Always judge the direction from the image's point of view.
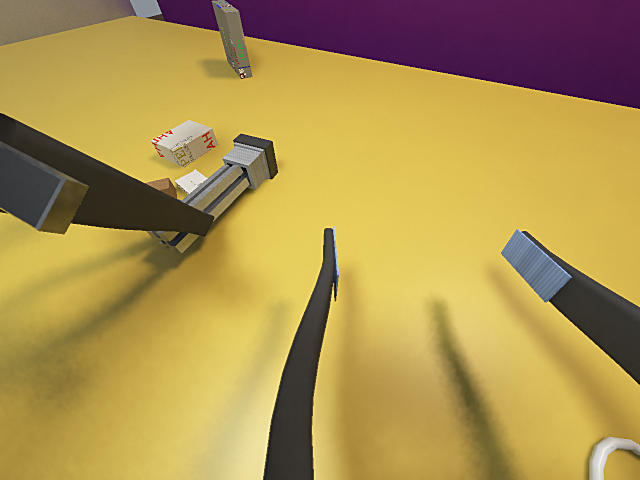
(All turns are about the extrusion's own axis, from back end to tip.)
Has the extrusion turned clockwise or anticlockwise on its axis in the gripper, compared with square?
Anticlockwise
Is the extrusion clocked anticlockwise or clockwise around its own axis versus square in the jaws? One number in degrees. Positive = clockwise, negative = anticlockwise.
-22
